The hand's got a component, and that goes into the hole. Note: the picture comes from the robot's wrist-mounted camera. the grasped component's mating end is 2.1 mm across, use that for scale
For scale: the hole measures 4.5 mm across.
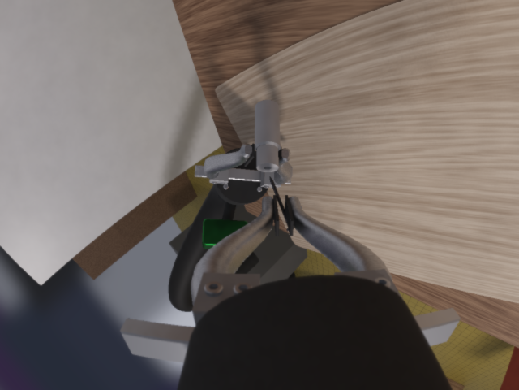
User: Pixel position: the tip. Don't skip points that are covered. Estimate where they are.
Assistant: (269, 176)

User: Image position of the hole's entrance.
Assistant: (267, 168)

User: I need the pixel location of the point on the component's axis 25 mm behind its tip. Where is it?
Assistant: (284, 214)

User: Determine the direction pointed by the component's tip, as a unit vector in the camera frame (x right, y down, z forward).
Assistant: [-0.33, -0.89, 0.31]

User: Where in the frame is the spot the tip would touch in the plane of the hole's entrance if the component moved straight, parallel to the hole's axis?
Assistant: (269, 168)

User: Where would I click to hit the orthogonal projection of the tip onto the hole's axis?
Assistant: (267, 175)

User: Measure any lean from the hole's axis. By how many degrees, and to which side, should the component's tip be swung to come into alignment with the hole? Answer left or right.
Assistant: 20 degrees, right

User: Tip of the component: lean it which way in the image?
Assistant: Right

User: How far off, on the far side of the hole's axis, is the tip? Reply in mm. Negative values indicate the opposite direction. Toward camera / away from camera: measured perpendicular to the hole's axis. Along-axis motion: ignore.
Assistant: 1
